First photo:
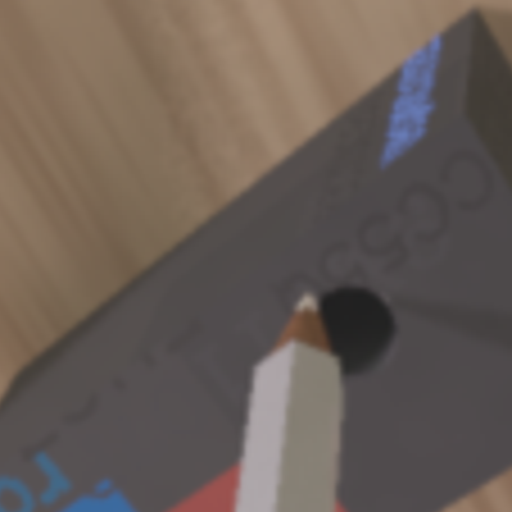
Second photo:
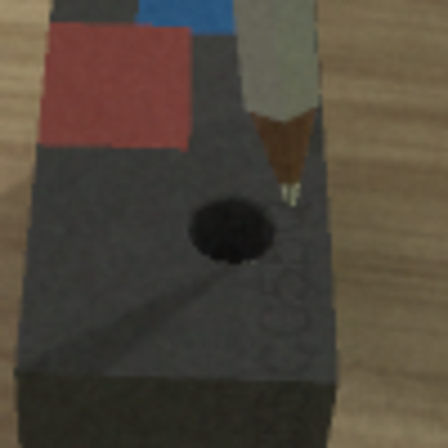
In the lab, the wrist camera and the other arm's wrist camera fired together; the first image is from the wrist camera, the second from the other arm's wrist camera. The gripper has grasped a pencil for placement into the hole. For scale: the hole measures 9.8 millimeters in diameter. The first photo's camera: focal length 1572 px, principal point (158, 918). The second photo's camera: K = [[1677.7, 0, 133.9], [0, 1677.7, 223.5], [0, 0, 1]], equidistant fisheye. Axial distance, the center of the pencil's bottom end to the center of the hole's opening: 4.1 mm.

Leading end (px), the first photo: (308, 299)
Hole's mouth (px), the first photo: (350, 332)
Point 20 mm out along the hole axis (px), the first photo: (333, 408)
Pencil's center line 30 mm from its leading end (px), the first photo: (291, 460)
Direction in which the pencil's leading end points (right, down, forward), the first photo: [0.12, -0.75, 0.65]
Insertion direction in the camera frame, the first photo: [0.17, -0.65, 0.74]
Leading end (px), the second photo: (291, 203)
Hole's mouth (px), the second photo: (231, 228)
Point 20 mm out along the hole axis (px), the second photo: (242, 103)
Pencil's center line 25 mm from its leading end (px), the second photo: (276, 32)
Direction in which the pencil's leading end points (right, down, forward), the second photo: [0.12, 0.70, 0.71]
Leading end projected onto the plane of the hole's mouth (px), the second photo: (288, 228)
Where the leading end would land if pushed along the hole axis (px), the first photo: (312, 285)

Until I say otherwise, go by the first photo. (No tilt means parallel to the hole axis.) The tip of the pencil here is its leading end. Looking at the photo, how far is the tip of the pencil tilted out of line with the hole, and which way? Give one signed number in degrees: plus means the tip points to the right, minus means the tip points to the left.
-4.6°

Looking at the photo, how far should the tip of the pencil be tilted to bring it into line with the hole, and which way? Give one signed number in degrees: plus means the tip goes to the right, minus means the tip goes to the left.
4.6°

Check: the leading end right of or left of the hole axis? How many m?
Left, 0.0052 m

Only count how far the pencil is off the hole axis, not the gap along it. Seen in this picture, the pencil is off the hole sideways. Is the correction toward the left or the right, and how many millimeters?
Toward the right, 5.2 mm

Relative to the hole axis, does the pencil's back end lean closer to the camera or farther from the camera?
Farther

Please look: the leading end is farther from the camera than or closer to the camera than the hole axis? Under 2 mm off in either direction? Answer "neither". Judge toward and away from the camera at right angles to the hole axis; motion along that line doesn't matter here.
Closer

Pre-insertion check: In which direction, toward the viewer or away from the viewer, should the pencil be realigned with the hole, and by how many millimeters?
Away from the viewer, 3.9 mm

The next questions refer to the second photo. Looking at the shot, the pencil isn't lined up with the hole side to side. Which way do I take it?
Left
